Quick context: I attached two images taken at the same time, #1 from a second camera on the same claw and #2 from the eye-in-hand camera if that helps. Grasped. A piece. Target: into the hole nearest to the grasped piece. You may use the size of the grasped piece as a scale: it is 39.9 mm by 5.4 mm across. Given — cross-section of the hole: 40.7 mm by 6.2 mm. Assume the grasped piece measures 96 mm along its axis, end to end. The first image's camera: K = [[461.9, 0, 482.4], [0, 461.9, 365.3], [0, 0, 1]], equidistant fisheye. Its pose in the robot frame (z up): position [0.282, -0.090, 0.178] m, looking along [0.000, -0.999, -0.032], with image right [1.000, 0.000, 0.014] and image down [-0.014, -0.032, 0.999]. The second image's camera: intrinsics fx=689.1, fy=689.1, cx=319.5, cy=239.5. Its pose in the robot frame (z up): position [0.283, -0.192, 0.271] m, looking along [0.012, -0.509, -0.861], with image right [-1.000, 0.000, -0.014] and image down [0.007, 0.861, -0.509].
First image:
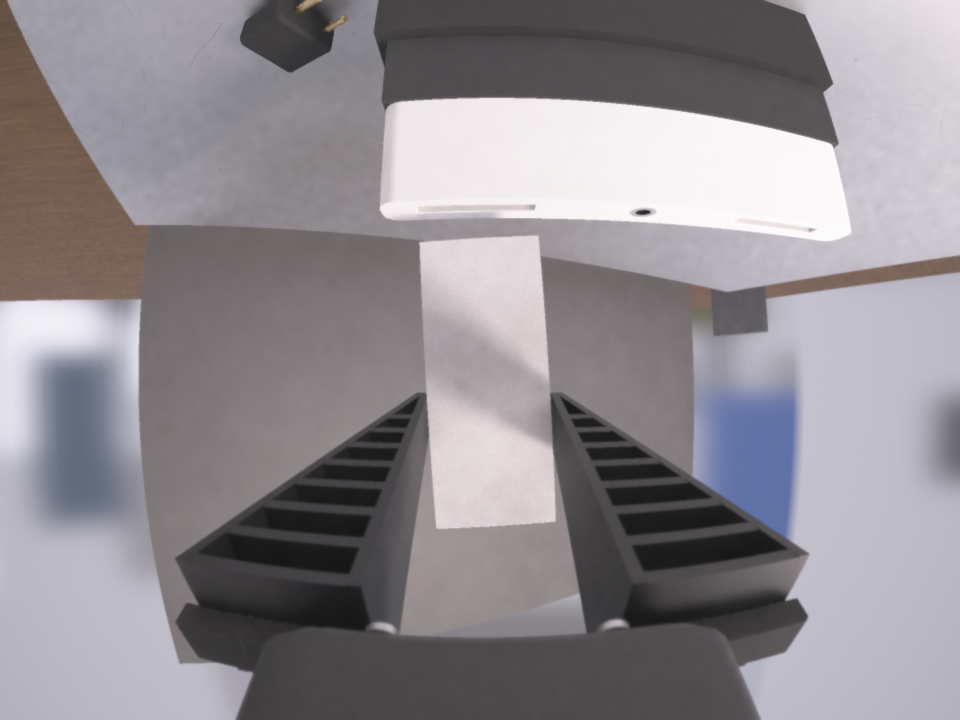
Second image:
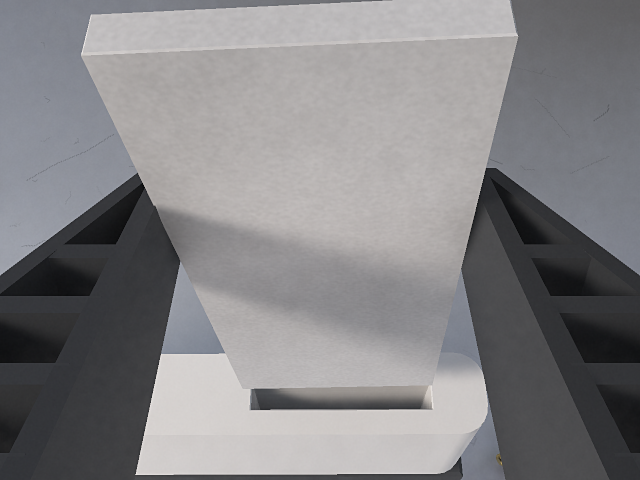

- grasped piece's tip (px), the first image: [479, 240]
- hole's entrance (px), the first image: [475, 208]
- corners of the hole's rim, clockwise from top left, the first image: [415, 206], [535, 204], [533, 211], [417, 213]
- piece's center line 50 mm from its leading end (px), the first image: [488, 387]
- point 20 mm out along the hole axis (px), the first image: [476, 263]
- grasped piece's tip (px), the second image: [336, 375]
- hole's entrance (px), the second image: [341, 395]
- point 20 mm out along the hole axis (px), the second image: [342, 364]
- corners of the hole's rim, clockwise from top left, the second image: [252, 382], [430, 381], [432, 408], [250, 409]
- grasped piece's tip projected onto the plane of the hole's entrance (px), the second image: [336, 392]
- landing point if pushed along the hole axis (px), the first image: [478, 209]
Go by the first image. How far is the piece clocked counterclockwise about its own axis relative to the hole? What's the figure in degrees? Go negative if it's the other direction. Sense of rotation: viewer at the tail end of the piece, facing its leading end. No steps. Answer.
0.0
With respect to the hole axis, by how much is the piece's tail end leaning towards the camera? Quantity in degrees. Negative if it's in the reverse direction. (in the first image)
0.0
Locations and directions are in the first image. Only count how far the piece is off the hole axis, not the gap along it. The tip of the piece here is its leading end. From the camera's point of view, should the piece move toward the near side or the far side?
Toward the near side.
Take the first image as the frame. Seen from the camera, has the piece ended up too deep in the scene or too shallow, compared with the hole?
Too deep
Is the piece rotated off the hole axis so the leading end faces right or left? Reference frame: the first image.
left
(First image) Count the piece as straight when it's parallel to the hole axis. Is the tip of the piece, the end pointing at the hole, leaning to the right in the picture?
No
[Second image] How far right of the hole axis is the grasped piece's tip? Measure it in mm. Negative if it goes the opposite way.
-1.1
